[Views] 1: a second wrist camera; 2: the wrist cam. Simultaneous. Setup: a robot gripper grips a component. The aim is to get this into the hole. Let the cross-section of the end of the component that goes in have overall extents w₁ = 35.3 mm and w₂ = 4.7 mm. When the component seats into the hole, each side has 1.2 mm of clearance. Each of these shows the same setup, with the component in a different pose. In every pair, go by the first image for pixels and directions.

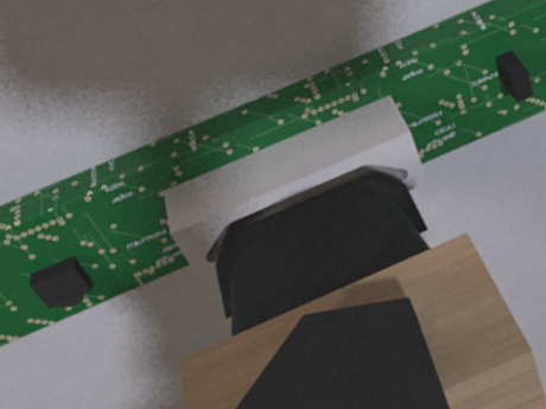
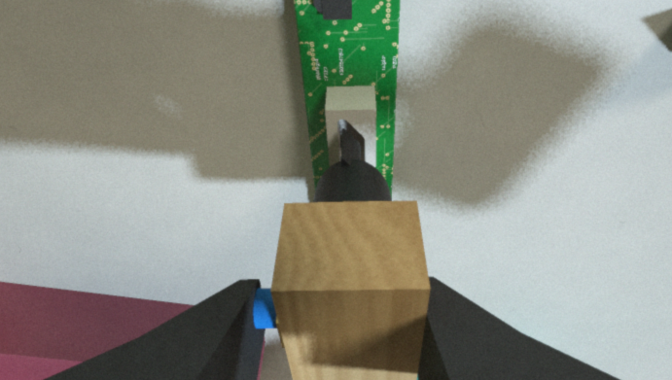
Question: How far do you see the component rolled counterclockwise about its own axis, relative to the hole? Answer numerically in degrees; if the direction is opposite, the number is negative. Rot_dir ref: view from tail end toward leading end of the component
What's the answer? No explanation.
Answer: 0
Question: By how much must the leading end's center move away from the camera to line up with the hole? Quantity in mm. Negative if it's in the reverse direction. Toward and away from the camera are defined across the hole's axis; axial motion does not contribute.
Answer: 0
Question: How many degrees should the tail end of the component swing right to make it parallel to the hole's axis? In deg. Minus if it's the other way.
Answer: 0
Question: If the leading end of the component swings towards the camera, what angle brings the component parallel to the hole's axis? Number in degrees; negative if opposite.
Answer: 0
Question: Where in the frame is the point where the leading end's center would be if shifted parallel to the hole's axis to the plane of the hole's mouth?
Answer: [304, 207]
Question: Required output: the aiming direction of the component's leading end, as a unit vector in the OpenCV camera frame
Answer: [-0.31, -0.55, 0.78]

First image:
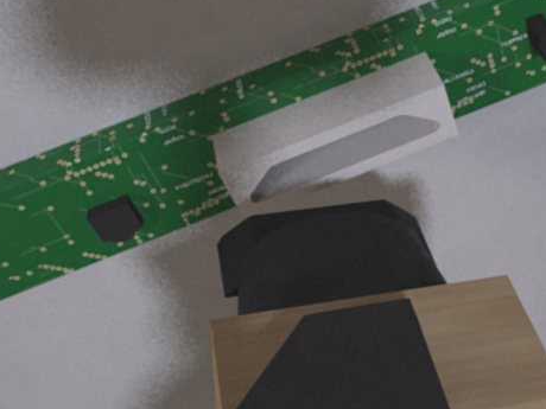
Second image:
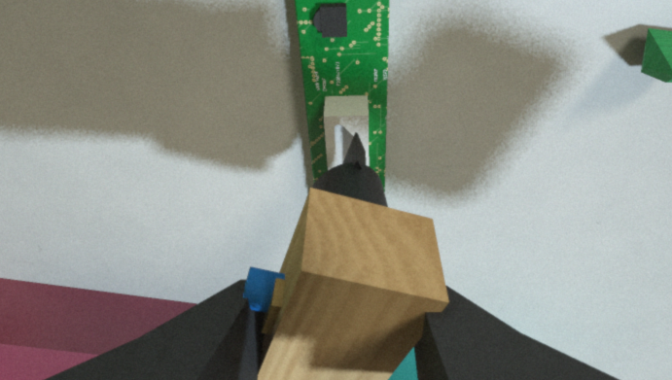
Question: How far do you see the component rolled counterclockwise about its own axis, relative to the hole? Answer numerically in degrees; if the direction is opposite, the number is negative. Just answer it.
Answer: -20
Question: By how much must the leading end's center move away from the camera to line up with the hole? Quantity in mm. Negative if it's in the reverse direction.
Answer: -2
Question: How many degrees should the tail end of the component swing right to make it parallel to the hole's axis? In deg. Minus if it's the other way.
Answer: 0
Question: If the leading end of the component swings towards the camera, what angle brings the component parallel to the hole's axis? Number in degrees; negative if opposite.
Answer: 0
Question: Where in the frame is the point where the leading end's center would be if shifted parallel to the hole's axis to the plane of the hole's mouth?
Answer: [305, 173]
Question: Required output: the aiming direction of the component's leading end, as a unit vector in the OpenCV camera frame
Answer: [-0.27, -0.56, 0.78]

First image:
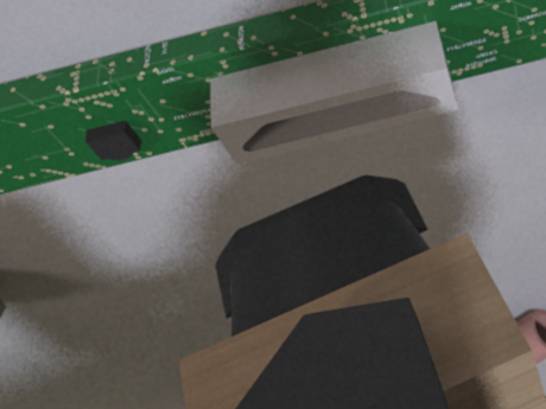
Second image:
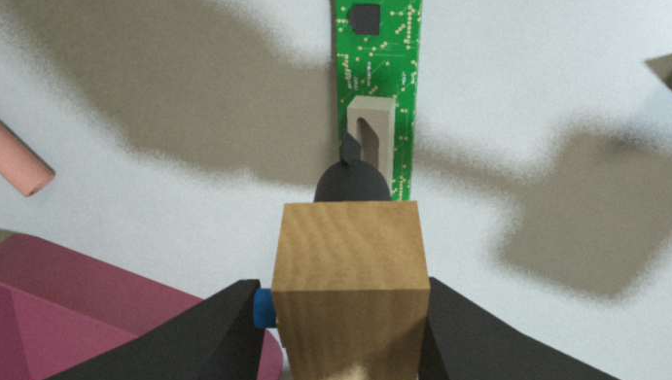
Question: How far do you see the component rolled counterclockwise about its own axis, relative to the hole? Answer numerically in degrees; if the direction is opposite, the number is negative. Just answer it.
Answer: -1
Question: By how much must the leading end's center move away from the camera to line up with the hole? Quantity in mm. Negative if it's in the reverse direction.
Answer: -2
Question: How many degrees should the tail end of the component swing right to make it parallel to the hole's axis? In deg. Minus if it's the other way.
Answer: -10
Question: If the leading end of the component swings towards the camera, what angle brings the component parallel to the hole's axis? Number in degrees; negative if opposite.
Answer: +16
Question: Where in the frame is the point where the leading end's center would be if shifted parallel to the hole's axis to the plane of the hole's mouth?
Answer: [298, 130]
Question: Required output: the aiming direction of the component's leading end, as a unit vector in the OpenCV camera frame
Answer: [-0.31, -0.55, 0.78]
